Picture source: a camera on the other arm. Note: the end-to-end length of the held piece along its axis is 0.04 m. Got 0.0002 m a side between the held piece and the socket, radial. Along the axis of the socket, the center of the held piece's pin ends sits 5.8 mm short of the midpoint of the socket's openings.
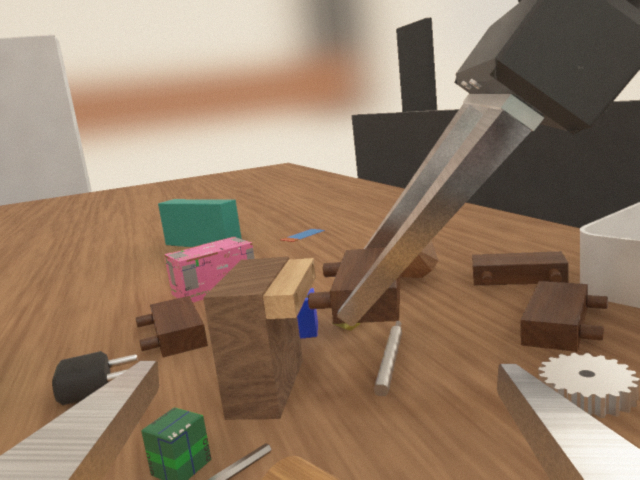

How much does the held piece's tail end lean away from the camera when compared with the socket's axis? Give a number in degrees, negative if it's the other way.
0

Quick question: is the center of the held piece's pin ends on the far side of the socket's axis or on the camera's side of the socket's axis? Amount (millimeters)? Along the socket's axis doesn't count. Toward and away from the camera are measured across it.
Can't tell exactly from this view: somewhere between 7 mm to the camera's side and 4 mm to the far side. I'd look again from closer, or from another side.

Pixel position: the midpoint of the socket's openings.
(305, 285)

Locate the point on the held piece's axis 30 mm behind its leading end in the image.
(378, 280)

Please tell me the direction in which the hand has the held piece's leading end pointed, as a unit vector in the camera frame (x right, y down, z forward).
[-0.98, 0.07, 0.18]

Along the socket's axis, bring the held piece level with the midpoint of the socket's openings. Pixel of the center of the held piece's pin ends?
(305, 285)
